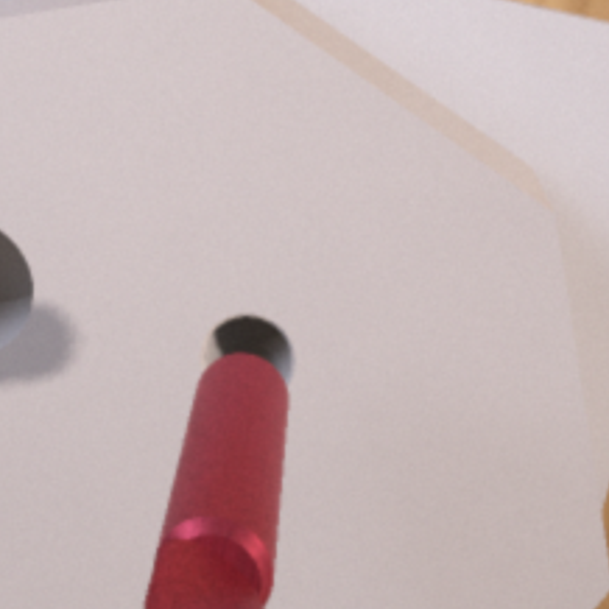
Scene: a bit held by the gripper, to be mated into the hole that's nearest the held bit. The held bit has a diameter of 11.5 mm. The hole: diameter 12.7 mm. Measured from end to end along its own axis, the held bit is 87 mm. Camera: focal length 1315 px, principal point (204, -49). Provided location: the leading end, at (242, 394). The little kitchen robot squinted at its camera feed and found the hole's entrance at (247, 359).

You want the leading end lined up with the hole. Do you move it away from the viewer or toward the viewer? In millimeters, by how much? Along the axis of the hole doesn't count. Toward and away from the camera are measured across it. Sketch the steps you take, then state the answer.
Leading end at (242, 394), hole at (247, 359)
Gap along the axis ≈ 27.7 mm
Pushed straight in, it lands at (257, 306)
Its miss has a component of 54.1 px toward the viewer
Scale that way ≈ 6.6 px/mm
Offset = 54.1 / 6.6 = 8.2 mm
Answer: 8.2 mm away
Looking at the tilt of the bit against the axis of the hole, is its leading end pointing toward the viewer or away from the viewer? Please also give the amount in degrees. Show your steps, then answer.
If it were straight, the bit would be seen about 26° from end-on
It's seen about 26° from end-on
Its rear end leans 26 - 26 = 0°
Answer: 0 degrees
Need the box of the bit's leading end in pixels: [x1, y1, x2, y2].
[206, 358, 279, 429]
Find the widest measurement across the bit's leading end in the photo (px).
75
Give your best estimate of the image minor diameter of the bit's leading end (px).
70
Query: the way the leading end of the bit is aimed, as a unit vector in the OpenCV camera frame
[0.10, -0.12, 0.99]
